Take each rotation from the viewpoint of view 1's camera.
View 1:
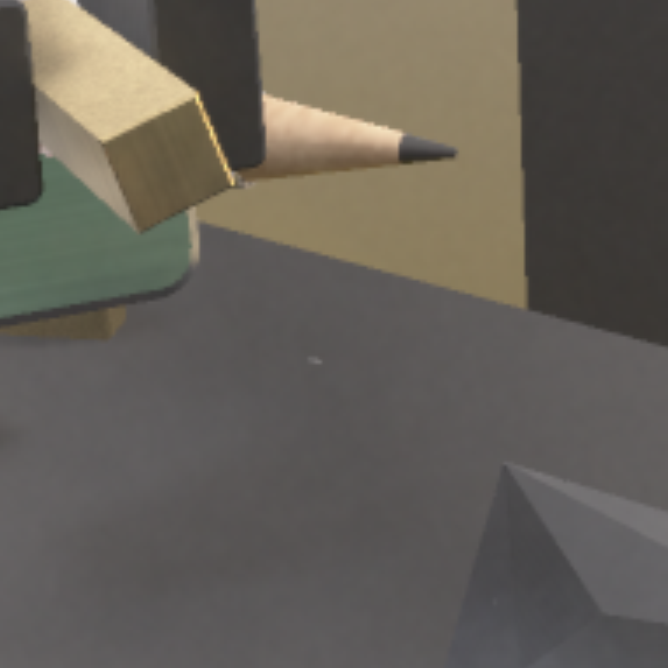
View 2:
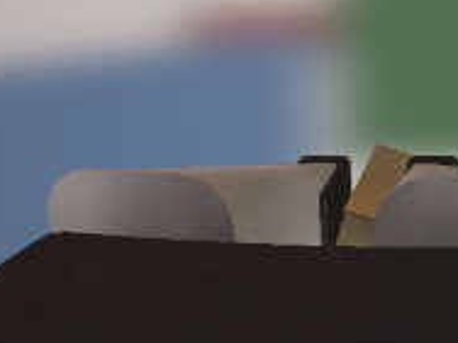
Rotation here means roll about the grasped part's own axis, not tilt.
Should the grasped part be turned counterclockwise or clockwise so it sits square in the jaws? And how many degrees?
18° clockwise

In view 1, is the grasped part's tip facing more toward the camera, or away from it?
toward

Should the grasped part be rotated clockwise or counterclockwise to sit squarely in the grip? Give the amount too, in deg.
18° clockwise
